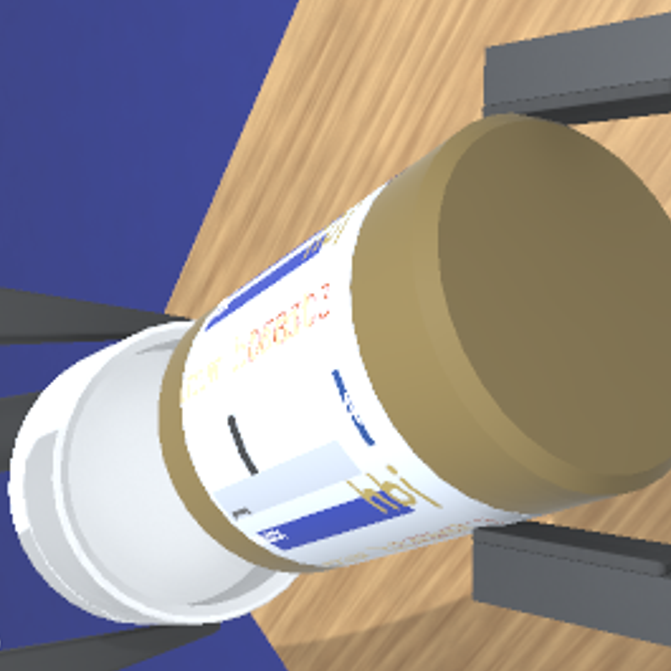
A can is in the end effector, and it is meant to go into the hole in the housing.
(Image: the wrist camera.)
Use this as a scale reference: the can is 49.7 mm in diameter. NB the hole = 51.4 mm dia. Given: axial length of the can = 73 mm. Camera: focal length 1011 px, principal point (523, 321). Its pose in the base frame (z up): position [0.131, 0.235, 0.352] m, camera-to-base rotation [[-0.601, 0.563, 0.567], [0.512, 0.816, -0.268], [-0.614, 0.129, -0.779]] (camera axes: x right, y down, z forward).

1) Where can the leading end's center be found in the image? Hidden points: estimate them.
(294, 428)
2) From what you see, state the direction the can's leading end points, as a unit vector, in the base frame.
[0.96, -0.27, -0.10]
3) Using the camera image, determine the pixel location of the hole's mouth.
(209, 467)
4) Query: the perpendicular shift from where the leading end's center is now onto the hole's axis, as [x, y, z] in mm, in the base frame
[1.3, 2.8, 1.7]
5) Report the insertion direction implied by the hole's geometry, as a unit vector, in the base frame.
[0.93, -0.37, -0.10]
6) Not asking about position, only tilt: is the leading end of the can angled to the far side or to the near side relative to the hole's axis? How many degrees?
far side, 1°
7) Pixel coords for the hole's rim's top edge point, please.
(181, 337)
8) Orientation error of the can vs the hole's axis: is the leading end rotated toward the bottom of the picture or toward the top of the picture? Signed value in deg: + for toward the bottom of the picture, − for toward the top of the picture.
+6
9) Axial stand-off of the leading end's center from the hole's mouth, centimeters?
2.96 cm
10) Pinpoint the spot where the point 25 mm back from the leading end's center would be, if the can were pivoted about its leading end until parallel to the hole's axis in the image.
(378, 407)
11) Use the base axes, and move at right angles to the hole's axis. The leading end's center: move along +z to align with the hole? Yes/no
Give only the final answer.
yes
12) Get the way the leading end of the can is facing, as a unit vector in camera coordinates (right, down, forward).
[-0.65, 0.30, 0.70]
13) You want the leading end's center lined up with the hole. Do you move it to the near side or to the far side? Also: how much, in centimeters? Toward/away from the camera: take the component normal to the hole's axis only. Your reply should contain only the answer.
near side, 0.16 cm
